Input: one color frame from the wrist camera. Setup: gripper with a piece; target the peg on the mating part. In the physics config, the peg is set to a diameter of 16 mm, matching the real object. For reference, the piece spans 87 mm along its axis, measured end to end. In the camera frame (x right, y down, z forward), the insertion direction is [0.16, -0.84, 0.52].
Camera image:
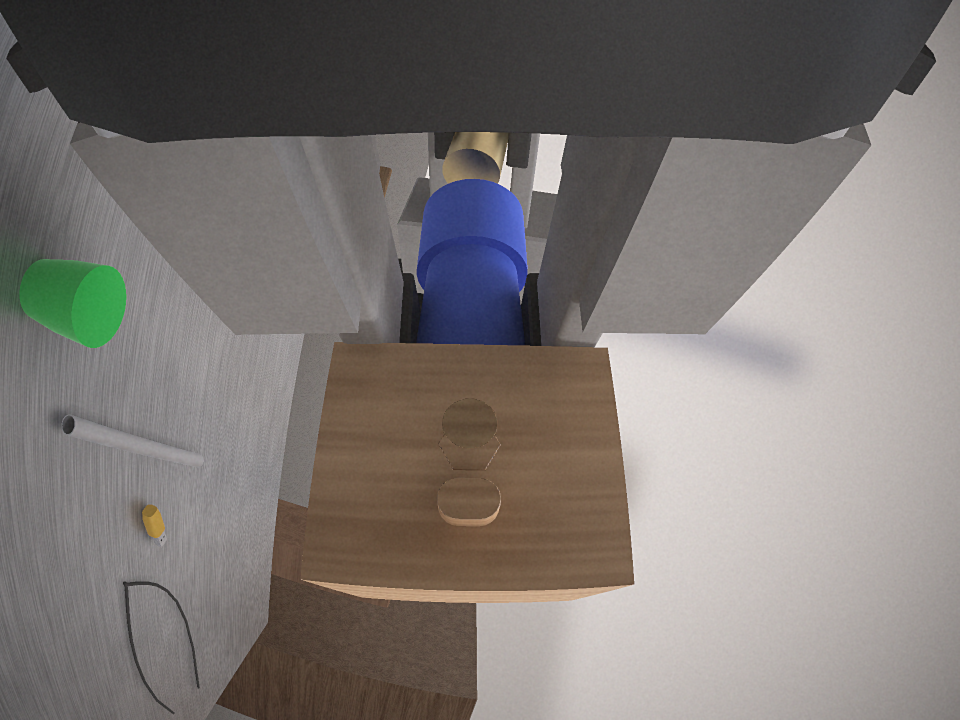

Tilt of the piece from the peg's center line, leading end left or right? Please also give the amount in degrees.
9° left
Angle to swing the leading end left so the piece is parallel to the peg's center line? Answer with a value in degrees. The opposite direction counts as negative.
-9
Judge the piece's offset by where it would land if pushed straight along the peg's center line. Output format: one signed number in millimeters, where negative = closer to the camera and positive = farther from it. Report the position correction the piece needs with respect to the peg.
-1.7
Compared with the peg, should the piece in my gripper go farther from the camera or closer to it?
It should go closer to the camera.
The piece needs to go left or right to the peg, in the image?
Left
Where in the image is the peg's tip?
(471, 172)
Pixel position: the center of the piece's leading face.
(473, 217)
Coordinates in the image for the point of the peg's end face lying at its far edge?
(465, 194)
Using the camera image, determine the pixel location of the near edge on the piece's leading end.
(484, 179)
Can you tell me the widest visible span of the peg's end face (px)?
59
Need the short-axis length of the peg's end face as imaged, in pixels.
46
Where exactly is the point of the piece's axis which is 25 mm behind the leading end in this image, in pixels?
(471, 293)
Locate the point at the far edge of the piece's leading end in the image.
(463, 250)
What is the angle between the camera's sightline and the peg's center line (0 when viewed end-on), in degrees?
37
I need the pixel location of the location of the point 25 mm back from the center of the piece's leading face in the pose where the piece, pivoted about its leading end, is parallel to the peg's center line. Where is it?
(454, 291)
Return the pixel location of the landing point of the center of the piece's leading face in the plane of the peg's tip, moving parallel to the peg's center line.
(482, 180)
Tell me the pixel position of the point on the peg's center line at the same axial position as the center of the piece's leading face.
(460, 208)
